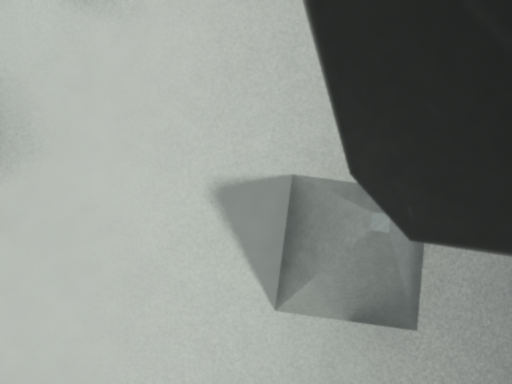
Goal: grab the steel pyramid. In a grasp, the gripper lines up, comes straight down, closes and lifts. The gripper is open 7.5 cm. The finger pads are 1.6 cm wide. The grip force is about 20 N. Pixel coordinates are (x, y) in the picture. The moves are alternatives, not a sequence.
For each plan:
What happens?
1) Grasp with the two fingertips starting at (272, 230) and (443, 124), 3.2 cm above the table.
It slips out as the fingers close.
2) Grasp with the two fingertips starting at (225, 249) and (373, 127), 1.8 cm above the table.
It slips out as the fingers close.
